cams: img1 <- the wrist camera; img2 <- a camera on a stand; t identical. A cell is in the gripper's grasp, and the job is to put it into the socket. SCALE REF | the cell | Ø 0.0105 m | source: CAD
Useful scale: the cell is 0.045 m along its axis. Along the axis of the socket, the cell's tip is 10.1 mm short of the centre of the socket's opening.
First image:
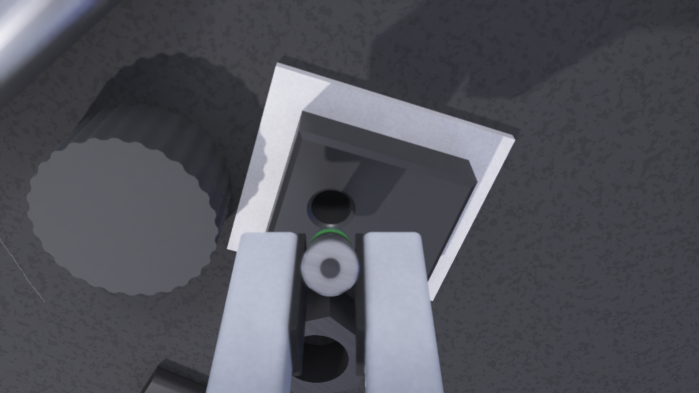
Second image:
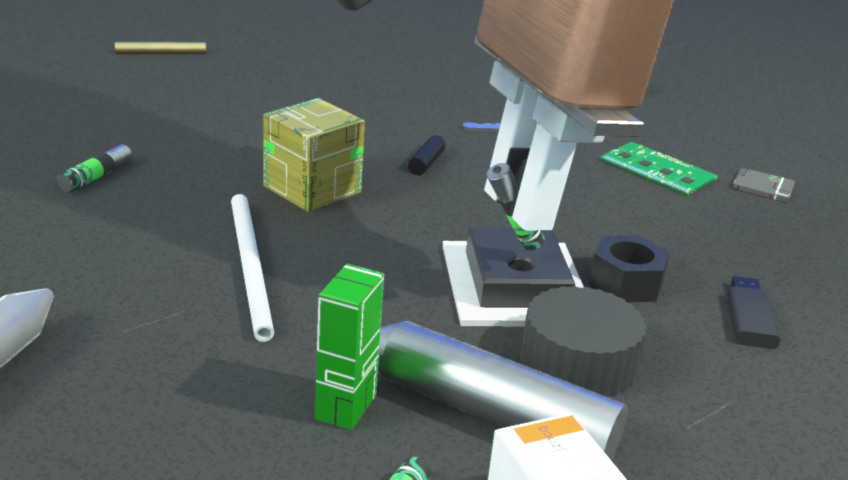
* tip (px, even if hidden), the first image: (330, 247)
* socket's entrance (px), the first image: (331, 209)
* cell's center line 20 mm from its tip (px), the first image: (330, 254)
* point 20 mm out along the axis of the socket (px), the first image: (329, 253)
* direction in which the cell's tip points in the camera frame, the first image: [-0.03, 0.00, 1.00]
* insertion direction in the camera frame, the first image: [-0.01, -0.50, 0.86]
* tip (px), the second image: (533, 242)
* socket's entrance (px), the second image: (520, 263)
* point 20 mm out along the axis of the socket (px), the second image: (526, 224)
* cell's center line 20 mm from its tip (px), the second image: (517, 210)
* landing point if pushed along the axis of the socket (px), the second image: (530, 262)
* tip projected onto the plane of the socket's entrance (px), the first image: (331, 225)
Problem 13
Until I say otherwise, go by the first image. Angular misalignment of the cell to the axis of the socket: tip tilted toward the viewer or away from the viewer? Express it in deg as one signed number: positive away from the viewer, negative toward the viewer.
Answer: 30.4
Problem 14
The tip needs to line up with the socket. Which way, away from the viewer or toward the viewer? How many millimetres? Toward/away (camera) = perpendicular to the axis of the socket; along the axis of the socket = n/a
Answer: 5 mm toward
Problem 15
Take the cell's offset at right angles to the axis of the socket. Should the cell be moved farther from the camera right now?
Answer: No
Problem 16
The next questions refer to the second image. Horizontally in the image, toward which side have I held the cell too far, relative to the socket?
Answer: The right.
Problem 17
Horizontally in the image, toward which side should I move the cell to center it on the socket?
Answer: The left.
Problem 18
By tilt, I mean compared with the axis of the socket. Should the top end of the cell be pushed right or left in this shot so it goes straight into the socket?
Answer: Right.
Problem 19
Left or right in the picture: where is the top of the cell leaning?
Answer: Left
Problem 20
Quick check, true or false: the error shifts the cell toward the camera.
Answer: False
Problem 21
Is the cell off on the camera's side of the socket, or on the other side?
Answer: the other side
